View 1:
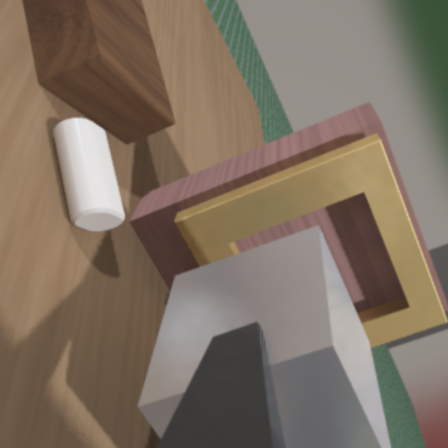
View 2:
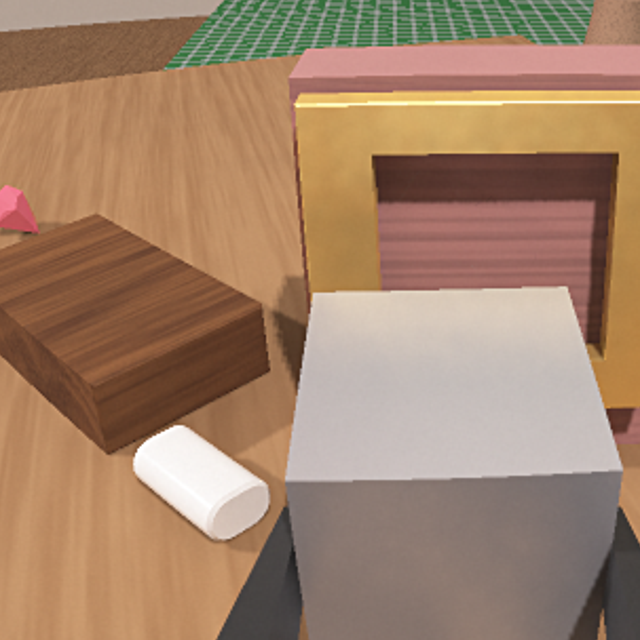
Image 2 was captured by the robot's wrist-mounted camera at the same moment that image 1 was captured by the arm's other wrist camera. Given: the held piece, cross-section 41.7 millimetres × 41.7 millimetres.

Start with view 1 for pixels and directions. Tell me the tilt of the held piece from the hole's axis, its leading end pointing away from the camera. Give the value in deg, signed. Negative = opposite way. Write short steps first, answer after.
If it were straight, the held piece would be seen about 34° from end-on
It's seen about 37° from end-on
Its back end leans 37 - 34 = 3° farther from the camera, so its leading end points closer to the camera
Final answer: -3
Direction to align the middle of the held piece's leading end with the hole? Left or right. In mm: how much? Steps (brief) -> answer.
Leading end at (275, 309), hole at (321, 276)
Gap along the axis ≈ 26.0 mm
Pushed straight in, it lands at (275, 263)
Its miss has a component of 45.3 px left
Scale that way ≈ 3.08 px/mm
Offset = 45.3 / 3.08 = 14.7 mm
Final answer: right, 14.7 mm
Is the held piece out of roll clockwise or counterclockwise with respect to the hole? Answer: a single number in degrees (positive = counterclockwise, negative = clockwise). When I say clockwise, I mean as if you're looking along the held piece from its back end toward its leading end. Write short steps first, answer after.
Across its leading end, its midline runs from (208, 331) to (345, 286)
Matched to the hole, that would run from (208, 332) to (344, 285)
So it's rolled about 1° clockwise
Final answer: -1
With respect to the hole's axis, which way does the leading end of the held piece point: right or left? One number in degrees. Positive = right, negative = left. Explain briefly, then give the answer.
Leading end at (275, 309)
20 mm back along its center line: (274, 358)
If it were straight, that would be at (274, 355)
The difference has a component of 0.5 px left
At about 3.99 px/mm, that's 0.5 / 3.99 = 0.1 mm
Its back end leans asin(0.1 / 20) = 0° that way
Final answer: 0
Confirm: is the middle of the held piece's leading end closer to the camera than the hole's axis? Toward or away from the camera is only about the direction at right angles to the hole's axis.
yes
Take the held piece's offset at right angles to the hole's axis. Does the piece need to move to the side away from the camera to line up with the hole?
Yes
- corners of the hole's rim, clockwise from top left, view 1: (228, 243), (364, 191), (410, 307), (284, 350)
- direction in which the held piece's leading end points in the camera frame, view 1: [0.00, -0.46, 0.89]
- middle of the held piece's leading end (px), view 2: (441, 392)
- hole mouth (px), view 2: (495, 264)
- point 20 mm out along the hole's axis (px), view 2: (499, 316)
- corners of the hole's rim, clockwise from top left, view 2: (371, 154), (619, 152), (604, 360), (382, 364)
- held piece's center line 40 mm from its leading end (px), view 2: (452, 557)
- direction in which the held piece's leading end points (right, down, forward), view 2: [-0.05, -0.43, 0.90]
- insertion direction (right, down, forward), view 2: [0.00, -0.41, 0.91]
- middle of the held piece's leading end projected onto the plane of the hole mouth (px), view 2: (442, 318)
